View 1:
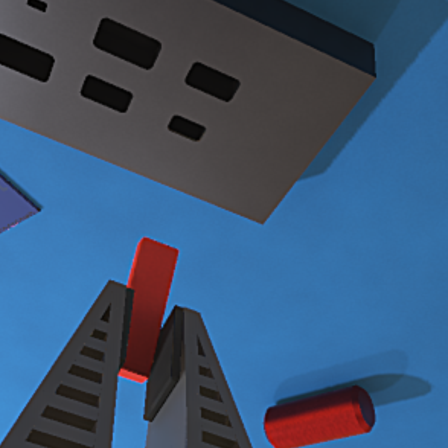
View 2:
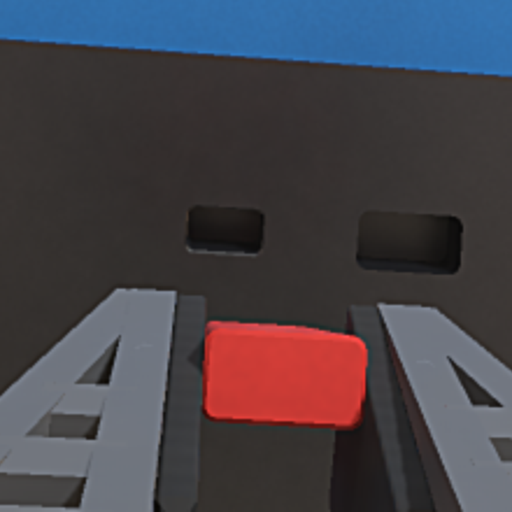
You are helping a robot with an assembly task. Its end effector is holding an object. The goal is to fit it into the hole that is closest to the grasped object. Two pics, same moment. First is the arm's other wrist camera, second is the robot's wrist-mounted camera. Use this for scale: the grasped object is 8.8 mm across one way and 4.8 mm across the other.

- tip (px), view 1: (158, 247)
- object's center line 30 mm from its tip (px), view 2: (283, 377)
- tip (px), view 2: (256, 355)
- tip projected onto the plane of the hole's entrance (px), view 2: (241, 249)
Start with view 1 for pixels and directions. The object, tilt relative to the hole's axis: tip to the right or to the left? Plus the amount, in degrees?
right, 3°
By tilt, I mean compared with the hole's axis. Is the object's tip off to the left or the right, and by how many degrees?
The right, 3°
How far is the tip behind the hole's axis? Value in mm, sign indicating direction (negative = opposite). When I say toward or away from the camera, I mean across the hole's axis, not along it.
-2.6
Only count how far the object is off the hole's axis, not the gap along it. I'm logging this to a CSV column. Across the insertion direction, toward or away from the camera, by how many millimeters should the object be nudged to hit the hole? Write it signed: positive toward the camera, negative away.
-2.6
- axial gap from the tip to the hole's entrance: 45.2 mm
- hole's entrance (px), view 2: (225, 230)
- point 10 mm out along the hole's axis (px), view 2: (226, 246)
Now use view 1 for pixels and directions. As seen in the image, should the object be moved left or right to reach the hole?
Right
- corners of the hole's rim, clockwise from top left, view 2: (189, 207), (264, 212), (261, 254), (185, 249)
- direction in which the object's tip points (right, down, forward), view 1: [0.21, -0.89, 0.39]
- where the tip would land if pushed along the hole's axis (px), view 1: (182, 119)
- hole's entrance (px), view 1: (186, 128)
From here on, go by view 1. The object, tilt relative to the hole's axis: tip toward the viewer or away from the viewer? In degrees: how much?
toward, 13°
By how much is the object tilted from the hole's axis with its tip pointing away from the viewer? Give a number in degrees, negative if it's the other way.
-13
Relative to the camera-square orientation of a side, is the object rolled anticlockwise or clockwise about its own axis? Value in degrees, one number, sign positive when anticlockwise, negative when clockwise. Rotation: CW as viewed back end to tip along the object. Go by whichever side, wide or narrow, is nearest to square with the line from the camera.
-13
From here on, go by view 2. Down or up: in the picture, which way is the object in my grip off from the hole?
down
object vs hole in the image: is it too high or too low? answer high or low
low
